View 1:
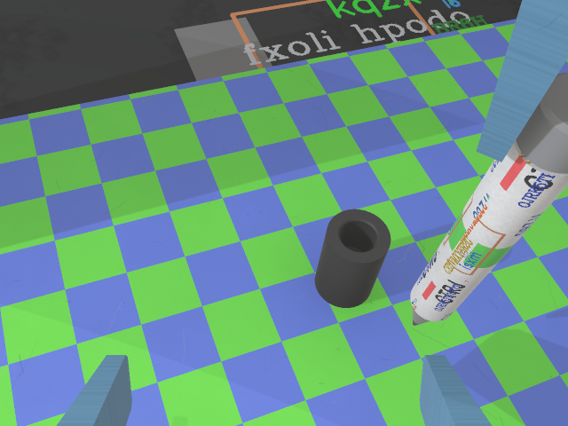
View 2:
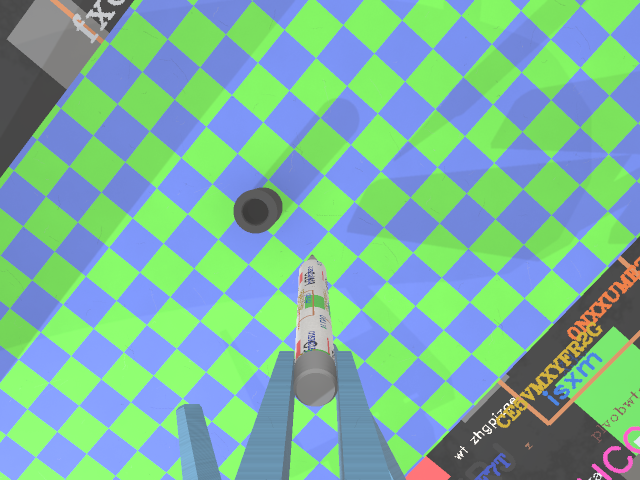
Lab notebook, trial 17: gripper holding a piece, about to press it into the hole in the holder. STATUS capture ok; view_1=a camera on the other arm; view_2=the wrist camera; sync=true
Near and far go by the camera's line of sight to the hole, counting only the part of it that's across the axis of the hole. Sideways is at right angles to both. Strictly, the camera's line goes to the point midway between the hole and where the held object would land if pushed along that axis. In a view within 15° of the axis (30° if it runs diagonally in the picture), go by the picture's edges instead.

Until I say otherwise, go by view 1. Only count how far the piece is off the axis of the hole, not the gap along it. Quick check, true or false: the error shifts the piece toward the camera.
True

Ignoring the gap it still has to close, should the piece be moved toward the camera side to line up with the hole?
No

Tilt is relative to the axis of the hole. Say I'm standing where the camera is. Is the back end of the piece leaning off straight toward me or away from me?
Toward

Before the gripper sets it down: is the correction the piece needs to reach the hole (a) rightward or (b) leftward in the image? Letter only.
b

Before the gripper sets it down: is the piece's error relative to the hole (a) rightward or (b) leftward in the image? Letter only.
a

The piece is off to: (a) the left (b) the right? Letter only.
b
